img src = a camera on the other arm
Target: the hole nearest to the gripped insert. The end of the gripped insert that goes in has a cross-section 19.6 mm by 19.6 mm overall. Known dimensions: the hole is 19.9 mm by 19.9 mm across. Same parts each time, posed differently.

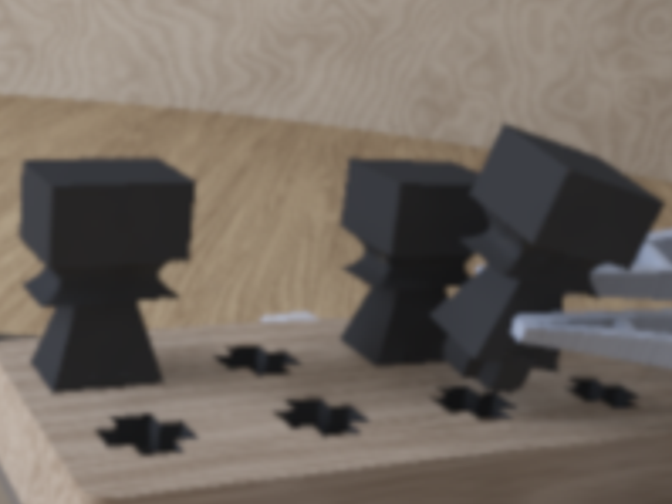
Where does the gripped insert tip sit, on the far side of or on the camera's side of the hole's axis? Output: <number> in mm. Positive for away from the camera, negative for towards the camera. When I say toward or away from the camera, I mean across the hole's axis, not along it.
+0.1

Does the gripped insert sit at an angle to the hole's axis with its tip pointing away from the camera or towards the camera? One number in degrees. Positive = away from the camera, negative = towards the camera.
0

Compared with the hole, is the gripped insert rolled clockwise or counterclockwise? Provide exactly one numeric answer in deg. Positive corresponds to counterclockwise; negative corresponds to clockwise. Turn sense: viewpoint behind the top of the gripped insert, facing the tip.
+1

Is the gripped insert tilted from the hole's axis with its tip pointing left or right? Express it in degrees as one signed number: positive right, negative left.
-15

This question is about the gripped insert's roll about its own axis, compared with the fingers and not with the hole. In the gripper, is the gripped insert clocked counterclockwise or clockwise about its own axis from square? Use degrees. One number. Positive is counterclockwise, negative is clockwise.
+3
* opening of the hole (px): (473, 402)
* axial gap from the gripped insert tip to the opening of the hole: 7.7 mm

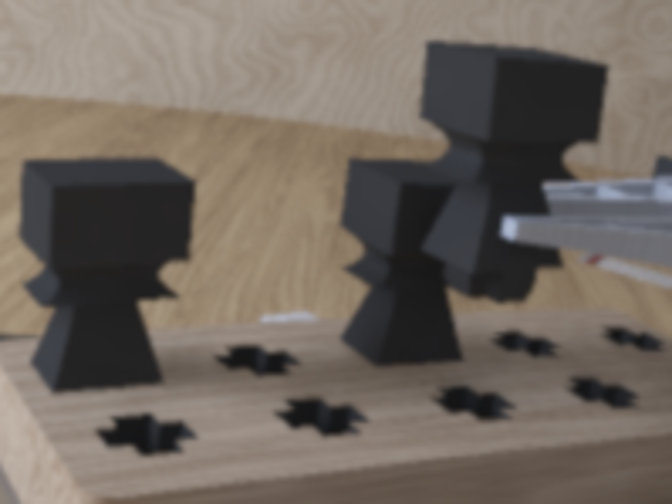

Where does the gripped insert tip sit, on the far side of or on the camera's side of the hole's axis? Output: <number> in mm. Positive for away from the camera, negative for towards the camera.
+1.7

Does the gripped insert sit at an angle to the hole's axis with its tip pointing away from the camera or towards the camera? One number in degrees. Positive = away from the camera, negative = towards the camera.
0

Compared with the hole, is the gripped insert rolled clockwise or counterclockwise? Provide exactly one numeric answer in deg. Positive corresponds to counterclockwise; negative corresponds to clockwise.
+2

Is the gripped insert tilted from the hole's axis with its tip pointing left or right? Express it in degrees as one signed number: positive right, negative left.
+2

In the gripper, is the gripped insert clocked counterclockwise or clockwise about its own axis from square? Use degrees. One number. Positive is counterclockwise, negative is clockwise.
0
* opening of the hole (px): (473, 402)
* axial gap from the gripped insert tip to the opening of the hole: 27.1 mm

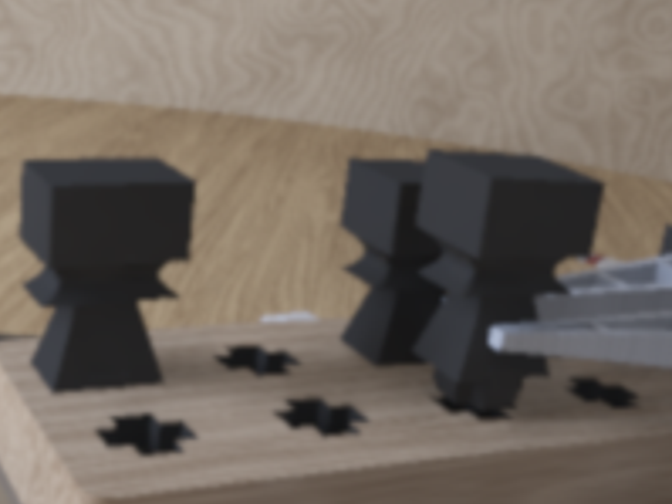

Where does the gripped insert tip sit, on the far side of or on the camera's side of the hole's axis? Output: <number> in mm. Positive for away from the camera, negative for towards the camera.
0.0

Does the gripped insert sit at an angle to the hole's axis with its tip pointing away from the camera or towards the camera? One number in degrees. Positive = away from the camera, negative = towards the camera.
0

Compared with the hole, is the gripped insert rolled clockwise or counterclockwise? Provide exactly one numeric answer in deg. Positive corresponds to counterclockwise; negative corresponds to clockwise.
0

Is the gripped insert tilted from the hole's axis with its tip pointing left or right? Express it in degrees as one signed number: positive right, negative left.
0

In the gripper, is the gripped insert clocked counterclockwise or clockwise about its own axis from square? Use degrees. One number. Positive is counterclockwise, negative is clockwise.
0
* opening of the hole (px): (473, 402)
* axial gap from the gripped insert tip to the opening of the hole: 2.1 mm

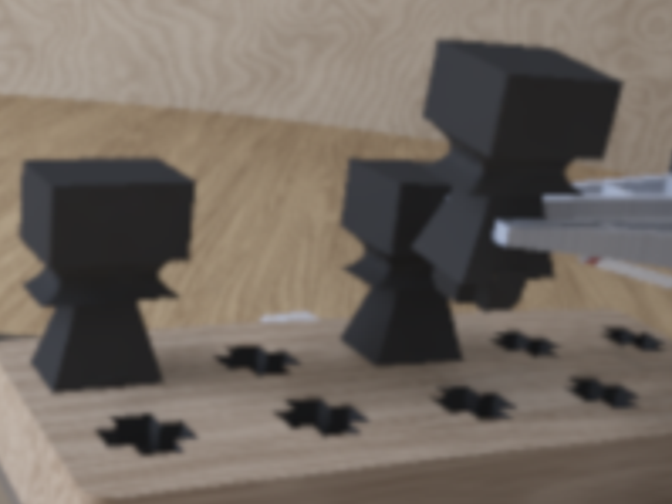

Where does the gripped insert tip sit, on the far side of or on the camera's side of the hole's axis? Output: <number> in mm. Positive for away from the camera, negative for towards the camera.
-3.2

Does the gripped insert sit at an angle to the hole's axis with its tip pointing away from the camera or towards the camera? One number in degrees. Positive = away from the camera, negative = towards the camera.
+6

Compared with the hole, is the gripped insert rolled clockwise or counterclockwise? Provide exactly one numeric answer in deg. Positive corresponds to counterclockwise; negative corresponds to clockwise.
+2

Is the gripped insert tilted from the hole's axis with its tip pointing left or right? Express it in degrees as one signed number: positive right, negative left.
-3

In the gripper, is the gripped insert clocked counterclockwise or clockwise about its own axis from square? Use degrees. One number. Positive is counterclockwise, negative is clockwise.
+2
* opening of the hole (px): (473, 402)
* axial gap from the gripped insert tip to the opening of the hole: 27.2 mm

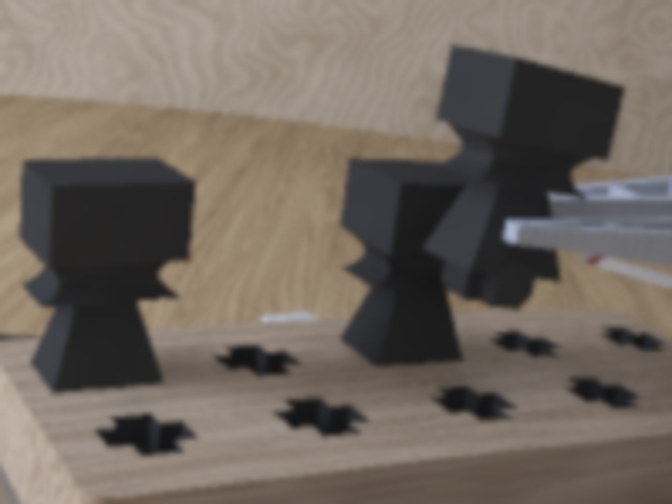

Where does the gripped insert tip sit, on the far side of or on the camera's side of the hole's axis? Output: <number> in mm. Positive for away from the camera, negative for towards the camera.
+2.9

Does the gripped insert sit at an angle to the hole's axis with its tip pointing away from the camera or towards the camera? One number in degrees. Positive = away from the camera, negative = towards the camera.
-6

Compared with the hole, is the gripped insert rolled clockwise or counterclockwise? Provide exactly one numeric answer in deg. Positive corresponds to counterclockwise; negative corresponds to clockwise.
-1

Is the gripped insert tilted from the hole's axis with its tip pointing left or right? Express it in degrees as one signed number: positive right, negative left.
-3

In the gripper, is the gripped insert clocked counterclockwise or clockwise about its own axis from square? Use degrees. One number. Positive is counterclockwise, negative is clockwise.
-1
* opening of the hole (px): (473, 402)
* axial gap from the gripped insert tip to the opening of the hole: 24.9 mm

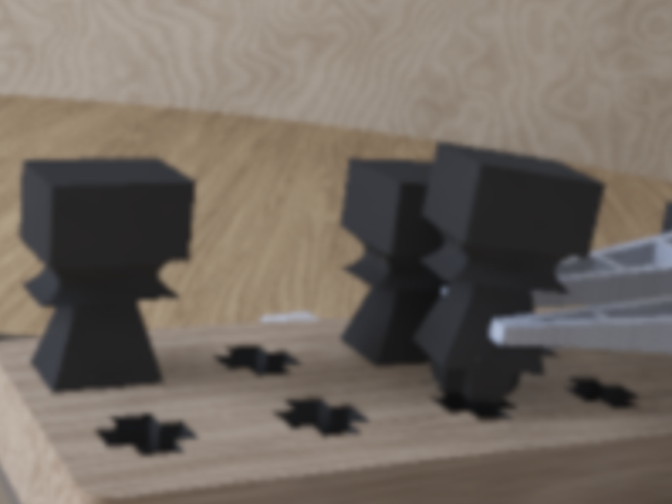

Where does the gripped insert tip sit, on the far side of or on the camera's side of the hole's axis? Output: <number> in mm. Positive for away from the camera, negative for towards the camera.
+3.7

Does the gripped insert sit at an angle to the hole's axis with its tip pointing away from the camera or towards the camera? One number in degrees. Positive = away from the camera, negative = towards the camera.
-2

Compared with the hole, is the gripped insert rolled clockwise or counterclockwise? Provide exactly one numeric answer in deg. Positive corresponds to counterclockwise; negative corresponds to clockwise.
-12

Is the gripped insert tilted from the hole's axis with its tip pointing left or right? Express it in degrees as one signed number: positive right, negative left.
-2

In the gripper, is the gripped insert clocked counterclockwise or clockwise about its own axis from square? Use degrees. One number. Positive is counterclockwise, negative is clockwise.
-12
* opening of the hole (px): (473, 402)
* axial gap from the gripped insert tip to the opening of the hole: 2.2 mm

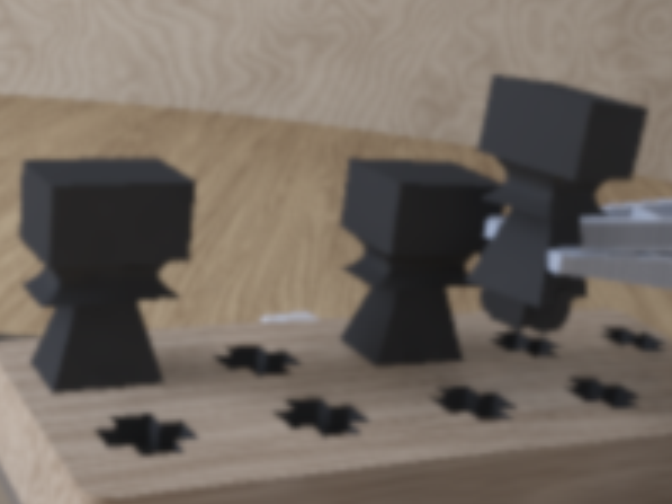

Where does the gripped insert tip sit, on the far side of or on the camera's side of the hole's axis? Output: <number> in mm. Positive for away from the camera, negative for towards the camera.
+7.2

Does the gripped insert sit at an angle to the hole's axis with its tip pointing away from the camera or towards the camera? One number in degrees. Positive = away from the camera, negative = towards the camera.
-3

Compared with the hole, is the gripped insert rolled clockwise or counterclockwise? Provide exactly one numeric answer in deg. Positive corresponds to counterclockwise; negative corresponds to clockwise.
+24

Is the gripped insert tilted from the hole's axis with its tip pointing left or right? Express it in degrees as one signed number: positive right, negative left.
-3

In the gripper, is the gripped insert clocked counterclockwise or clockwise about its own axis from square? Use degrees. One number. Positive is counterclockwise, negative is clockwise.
+24
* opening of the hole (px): (473, 402)
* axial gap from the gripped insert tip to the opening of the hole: 20.0 mm

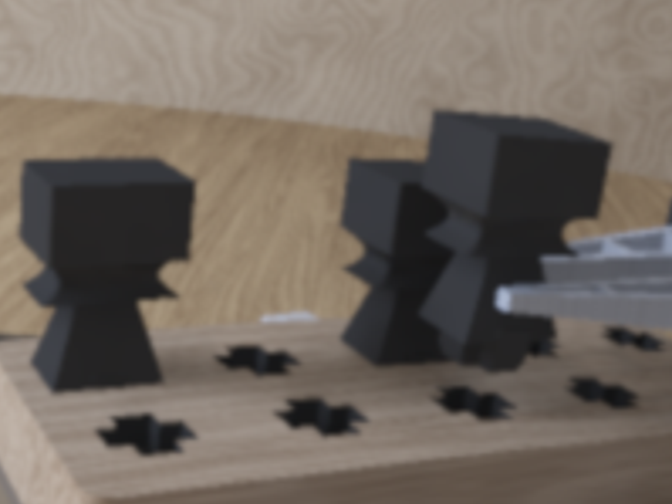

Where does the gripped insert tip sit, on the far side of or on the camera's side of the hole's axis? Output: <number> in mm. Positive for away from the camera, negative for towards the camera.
0.0

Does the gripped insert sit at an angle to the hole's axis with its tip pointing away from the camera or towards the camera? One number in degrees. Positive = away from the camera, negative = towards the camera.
0

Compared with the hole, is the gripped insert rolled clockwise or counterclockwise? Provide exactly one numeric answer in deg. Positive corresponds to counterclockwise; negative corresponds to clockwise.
0

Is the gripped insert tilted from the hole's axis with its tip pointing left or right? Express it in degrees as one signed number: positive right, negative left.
0

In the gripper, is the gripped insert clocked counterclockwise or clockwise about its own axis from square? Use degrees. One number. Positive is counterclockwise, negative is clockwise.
0
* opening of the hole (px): (473, 402)
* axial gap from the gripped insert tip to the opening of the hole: 11.2 mm
